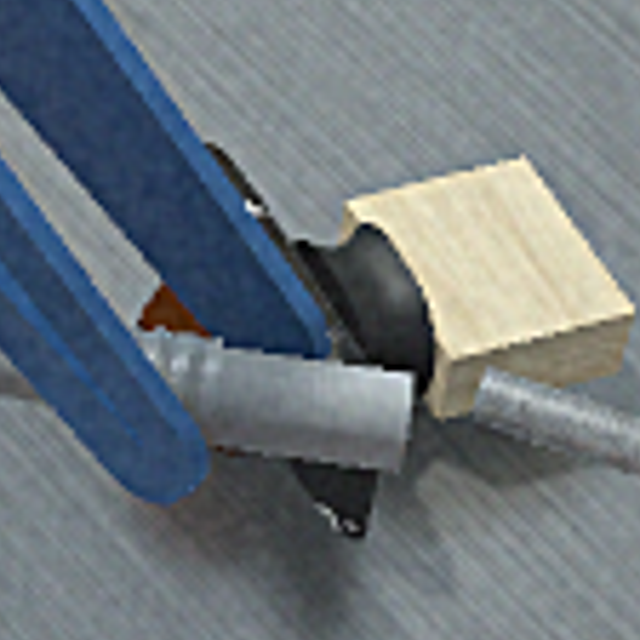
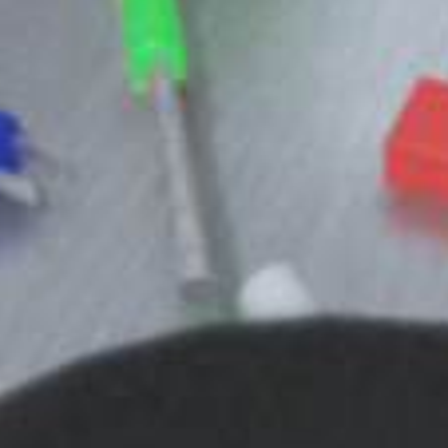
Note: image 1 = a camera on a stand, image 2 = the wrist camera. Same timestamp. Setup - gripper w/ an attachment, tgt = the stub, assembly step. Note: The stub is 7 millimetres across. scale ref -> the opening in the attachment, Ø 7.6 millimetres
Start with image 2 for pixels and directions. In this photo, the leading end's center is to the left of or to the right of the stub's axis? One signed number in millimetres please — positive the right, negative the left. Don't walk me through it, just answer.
12

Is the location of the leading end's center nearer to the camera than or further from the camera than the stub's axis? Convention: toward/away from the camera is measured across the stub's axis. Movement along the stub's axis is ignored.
Nearer

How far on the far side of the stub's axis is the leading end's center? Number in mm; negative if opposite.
-3
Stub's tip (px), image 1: (480, 393)
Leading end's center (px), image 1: (406, 423)
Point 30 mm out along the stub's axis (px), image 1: (253, 315)
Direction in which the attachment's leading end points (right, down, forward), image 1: [0.98, 0.15, -0.09]
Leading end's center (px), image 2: (269, 289)
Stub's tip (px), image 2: (197, 290)
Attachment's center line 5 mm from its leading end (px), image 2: (282, 309)
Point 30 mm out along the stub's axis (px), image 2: (225, 431)
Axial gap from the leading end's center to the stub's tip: 6 mm
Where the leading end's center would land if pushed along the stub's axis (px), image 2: (262, 265)
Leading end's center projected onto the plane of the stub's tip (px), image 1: (452, 439)
